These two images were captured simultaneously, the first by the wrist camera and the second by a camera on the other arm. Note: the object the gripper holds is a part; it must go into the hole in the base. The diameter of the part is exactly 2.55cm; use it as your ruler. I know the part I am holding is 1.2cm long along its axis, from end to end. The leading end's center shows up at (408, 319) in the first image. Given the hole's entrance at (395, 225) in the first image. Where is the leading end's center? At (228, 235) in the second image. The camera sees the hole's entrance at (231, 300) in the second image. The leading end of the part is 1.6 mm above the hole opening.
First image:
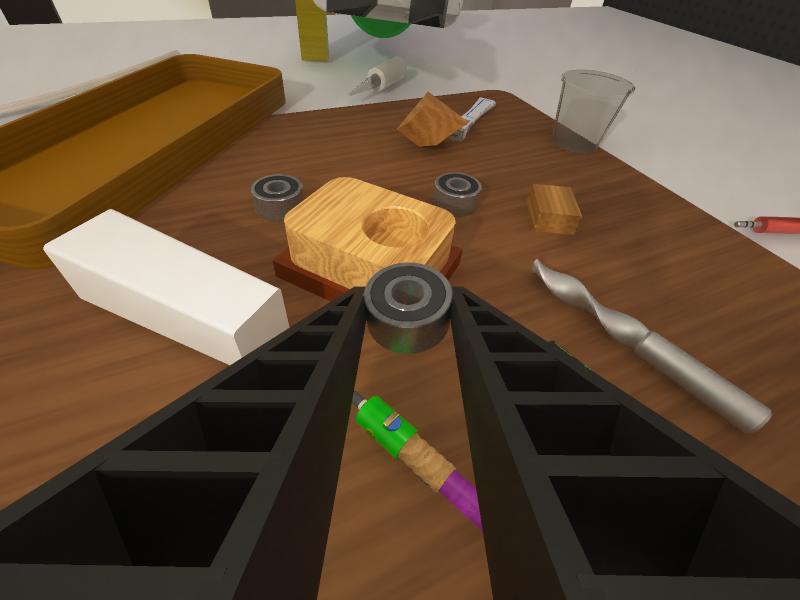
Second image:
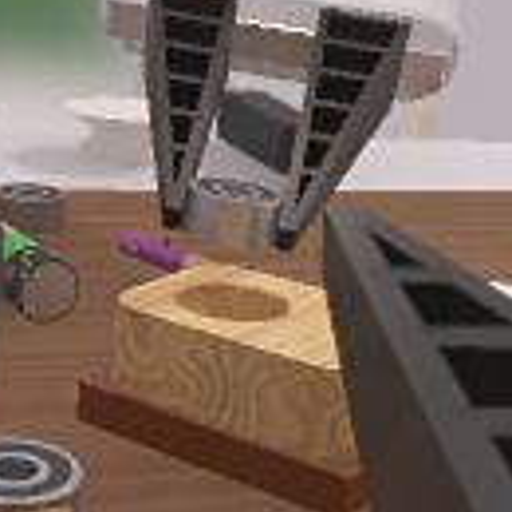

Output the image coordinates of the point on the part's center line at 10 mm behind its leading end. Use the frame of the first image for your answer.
(408, 297)
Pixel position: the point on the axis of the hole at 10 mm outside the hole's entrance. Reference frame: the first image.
(397, 204)
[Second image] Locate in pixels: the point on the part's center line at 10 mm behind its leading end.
(234, 198)
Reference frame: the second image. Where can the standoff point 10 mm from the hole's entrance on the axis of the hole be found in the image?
(235, 257)
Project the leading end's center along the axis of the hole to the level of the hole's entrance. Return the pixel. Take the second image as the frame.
(227, 240)
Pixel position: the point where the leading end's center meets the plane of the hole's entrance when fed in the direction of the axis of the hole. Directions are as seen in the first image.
(407, 322)
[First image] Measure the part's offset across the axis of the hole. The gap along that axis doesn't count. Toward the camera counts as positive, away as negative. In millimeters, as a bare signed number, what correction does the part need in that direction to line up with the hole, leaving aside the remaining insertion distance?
-49.6
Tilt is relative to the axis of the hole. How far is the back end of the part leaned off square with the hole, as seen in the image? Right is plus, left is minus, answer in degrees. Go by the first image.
-4°
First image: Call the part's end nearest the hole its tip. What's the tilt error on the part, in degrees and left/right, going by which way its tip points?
4° right
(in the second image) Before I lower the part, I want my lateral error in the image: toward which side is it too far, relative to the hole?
The left.
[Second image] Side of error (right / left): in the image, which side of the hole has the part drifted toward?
Left
